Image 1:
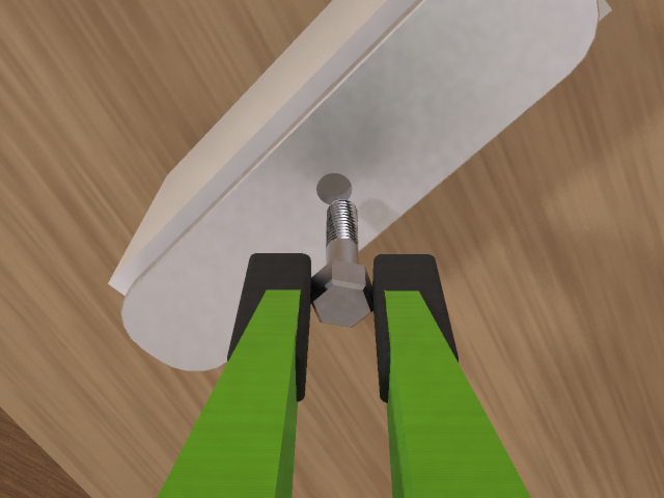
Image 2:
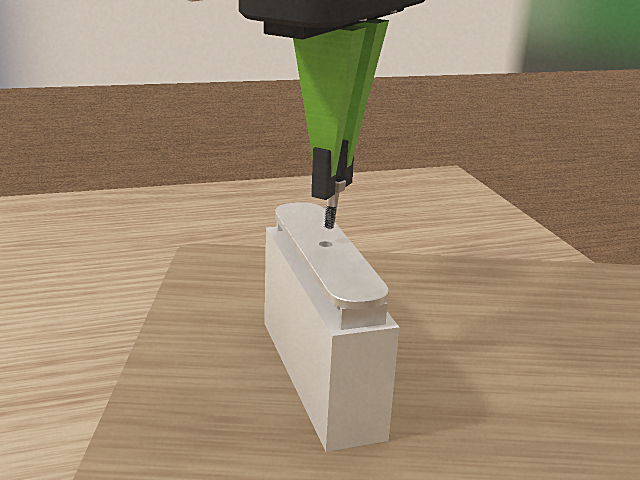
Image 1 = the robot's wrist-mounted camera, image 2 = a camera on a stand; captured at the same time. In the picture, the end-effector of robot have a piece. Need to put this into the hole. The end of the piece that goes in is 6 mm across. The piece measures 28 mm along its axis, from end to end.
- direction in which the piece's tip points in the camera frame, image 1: [0.01, -0.59, 0.80]
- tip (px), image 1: [342, 211]
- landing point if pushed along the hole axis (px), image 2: [327, 243]
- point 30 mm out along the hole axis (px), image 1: [332, 267]
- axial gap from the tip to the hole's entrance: 9 mm
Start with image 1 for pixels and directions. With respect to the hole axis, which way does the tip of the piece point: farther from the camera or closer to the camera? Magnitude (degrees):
6° closer
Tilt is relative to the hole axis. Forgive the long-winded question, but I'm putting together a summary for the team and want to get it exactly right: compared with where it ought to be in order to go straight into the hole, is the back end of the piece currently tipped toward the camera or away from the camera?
Away
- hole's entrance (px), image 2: [325, 244]
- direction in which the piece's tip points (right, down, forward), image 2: [-0.13, 0.89, 0.44]
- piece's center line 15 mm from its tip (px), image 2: [332, 201]
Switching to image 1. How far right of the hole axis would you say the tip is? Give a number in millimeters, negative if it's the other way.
2
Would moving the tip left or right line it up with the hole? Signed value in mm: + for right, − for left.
-2
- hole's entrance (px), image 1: [334, 189]
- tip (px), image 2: [328, 226]
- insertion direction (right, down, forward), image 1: [0.01, -0.51, 0.86]
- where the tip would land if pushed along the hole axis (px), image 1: [342, 190]
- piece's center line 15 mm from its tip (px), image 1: [342, 258]
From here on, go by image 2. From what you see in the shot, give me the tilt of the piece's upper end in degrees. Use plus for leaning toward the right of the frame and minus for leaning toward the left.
5°
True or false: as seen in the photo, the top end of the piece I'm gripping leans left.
False
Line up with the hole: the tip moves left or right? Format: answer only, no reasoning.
left
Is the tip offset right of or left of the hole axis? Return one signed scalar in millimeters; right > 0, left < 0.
1
